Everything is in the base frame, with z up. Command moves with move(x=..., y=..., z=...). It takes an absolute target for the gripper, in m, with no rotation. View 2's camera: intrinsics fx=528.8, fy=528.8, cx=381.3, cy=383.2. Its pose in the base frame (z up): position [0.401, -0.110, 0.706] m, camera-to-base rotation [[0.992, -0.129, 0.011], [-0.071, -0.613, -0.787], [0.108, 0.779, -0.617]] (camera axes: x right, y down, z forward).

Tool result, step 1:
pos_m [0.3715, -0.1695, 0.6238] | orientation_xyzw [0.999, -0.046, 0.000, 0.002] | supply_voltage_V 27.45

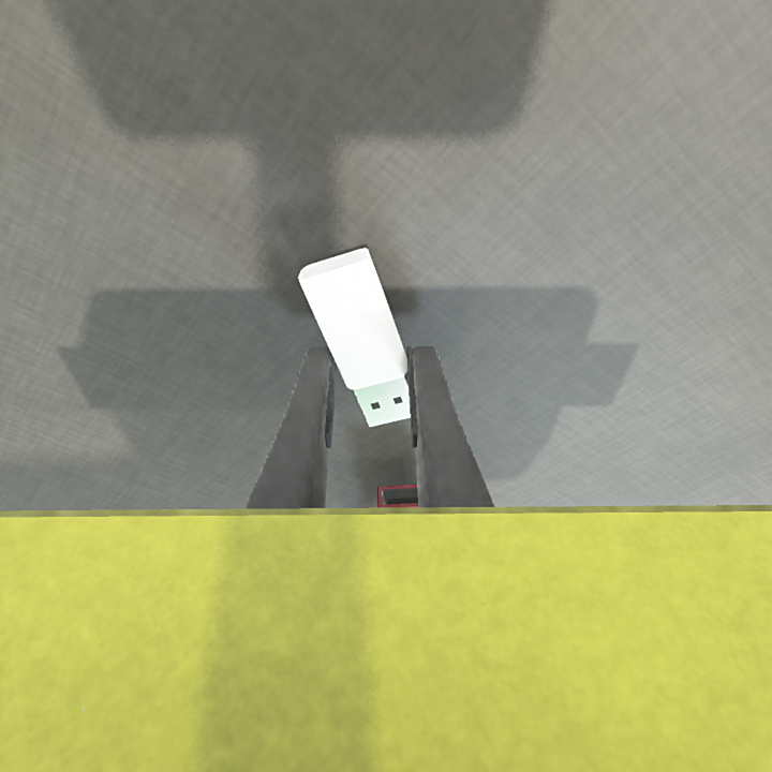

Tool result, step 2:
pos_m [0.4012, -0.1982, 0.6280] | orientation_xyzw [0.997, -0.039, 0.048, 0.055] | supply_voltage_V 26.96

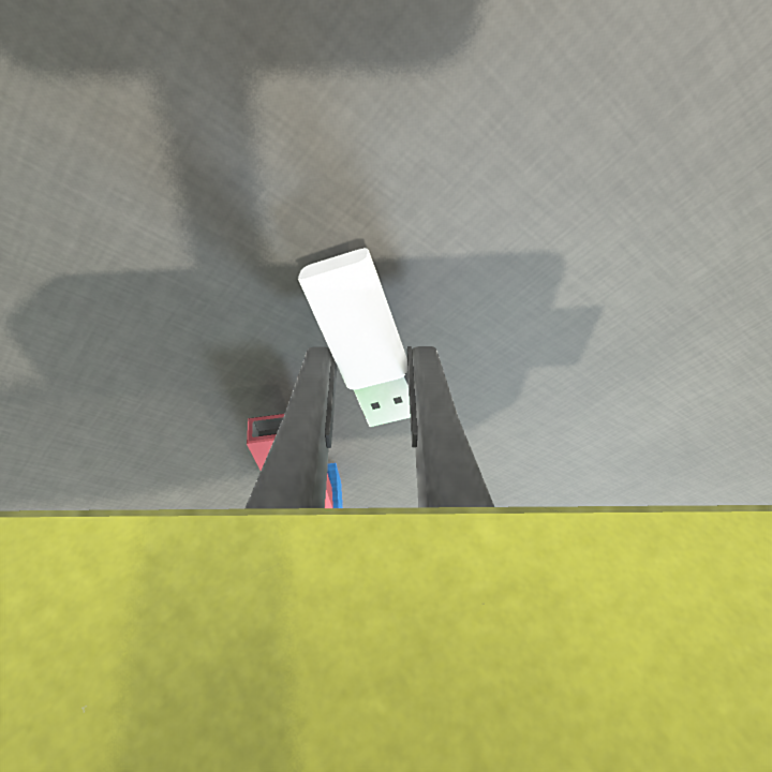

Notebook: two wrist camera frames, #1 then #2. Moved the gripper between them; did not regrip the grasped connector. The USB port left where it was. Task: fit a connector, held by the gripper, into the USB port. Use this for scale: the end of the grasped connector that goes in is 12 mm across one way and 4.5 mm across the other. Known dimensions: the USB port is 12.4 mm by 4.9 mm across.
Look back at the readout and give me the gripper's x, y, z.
[0.4012, -0.1982, 0.6280]
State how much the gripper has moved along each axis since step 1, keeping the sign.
[0.0297, -0.0287, 0.0042]
